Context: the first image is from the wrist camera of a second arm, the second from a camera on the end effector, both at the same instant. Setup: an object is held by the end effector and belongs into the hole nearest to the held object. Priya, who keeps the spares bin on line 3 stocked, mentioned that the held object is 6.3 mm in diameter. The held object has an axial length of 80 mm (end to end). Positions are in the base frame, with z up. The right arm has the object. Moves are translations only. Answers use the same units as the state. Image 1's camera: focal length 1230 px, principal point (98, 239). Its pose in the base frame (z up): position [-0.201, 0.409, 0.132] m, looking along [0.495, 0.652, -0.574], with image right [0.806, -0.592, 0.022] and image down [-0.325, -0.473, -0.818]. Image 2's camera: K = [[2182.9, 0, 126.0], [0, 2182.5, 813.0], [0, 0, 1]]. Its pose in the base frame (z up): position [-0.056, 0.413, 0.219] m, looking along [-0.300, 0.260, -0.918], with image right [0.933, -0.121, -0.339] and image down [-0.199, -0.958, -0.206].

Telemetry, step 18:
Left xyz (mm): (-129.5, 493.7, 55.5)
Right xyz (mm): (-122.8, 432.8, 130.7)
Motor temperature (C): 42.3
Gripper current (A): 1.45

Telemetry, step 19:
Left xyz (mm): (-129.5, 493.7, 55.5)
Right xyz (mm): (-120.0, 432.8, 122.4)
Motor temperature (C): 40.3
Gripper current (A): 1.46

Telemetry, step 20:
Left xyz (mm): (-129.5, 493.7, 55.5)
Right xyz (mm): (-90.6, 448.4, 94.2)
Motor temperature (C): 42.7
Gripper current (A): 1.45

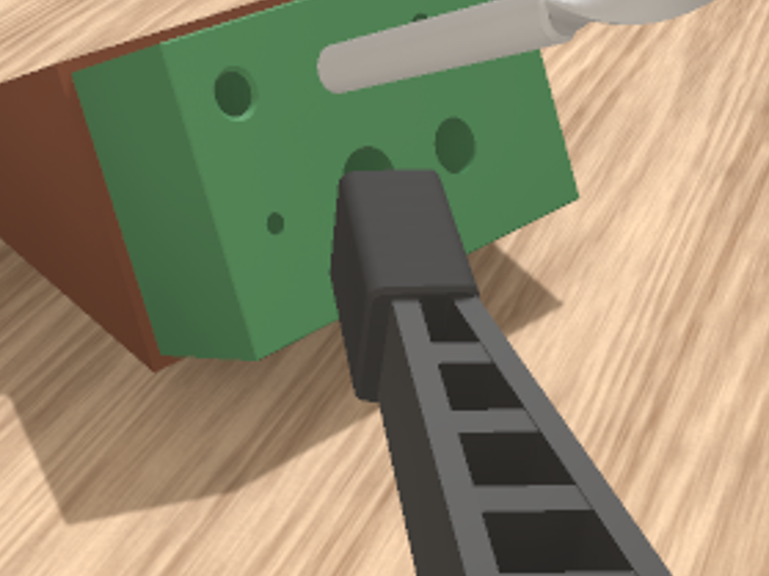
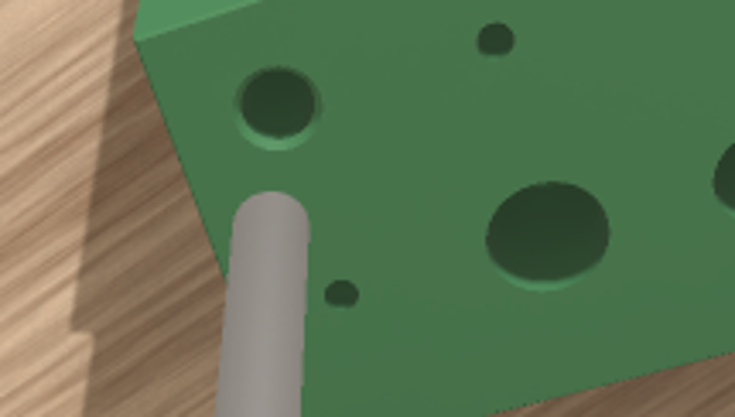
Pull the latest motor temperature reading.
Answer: 42.7 C

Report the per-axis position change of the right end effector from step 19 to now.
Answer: (29.4, 15.6, -28.2)

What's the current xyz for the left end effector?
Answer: (-129.5, 493.7, 55.5)

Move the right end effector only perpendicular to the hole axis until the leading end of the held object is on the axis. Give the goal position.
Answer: (-90.7, 448.4, 94.3)
